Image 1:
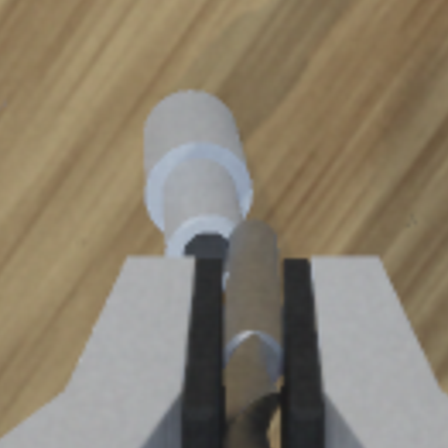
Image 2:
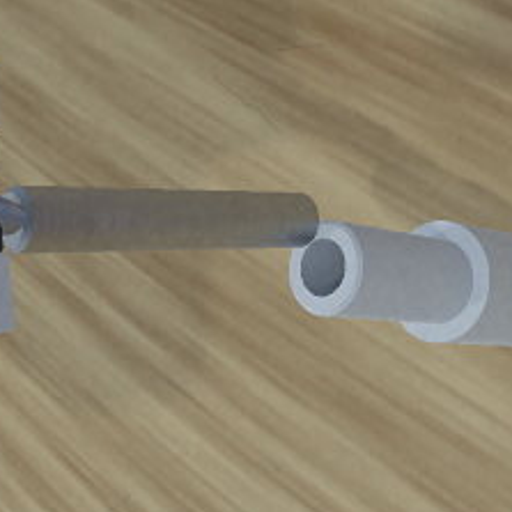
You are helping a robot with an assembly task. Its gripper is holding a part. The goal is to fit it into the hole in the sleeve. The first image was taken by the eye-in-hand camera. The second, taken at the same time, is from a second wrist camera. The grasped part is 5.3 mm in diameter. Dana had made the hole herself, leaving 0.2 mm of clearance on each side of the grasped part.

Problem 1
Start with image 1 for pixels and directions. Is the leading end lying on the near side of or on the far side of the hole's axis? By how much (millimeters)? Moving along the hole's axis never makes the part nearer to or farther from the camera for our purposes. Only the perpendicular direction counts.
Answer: 1 mm to the near side
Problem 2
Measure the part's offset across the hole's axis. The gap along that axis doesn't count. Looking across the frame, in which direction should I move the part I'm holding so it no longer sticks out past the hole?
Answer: To the left.
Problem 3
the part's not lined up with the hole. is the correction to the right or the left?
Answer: to the left
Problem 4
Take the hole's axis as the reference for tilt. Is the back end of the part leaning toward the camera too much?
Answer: Yes
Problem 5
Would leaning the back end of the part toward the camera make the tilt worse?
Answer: Yes
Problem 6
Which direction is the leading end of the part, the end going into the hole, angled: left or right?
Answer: right
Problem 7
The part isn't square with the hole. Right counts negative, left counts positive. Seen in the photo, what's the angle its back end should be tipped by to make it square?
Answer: -4°
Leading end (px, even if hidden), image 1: (253, 241)
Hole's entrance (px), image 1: (208, 256)
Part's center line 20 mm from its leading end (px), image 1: (253, 306)
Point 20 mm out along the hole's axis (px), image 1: (220, 339)
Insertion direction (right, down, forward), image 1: [-0.09, -0.20, 0.98]
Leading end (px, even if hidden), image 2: (302, 220)
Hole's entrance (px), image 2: (322, 267)
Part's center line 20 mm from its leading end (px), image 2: (141, 219)
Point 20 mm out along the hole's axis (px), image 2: (171, 248)
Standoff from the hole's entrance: 0 mm
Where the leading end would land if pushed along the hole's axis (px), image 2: (305, 220)
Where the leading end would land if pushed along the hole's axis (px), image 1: (252, 240)
